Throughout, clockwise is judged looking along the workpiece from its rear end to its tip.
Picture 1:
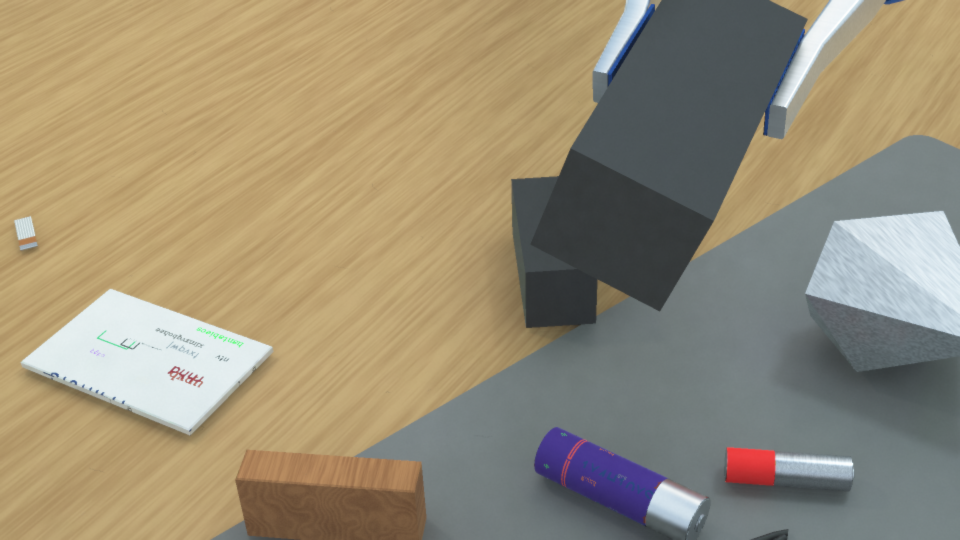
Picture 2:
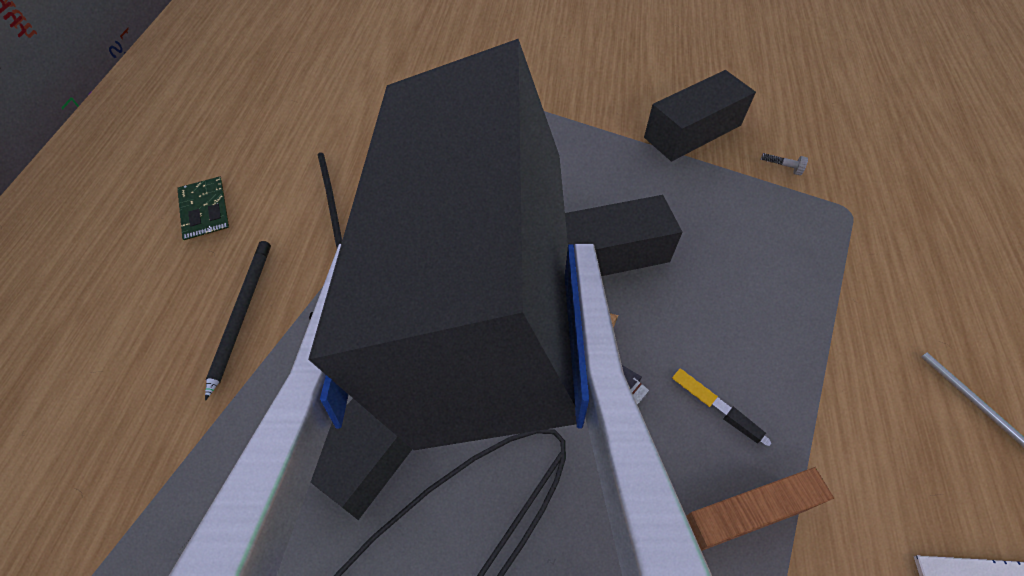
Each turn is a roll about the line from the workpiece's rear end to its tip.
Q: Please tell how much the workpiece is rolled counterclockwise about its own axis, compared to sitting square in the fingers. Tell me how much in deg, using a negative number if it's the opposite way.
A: 20
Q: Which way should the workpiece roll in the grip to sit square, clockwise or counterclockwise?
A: Clockwise
